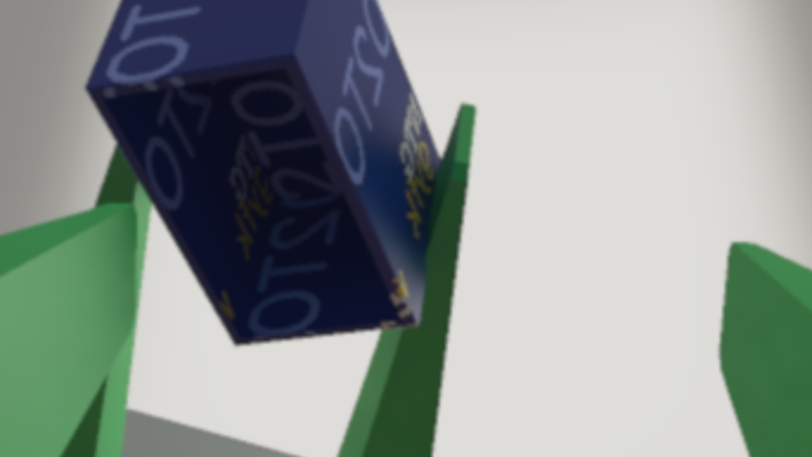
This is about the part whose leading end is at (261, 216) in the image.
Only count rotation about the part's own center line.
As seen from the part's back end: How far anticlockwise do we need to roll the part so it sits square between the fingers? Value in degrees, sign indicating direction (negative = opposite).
29.7
